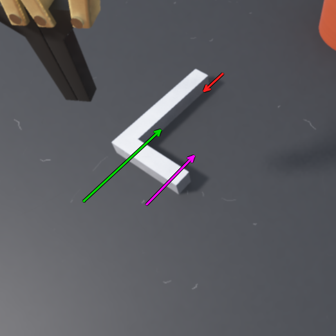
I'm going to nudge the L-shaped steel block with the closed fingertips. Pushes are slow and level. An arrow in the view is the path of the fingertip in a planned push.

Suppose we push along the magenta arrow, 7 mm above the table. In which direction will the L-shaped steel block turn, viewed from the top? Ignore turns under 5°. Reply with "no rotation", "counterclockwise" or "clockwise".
counterclockwise
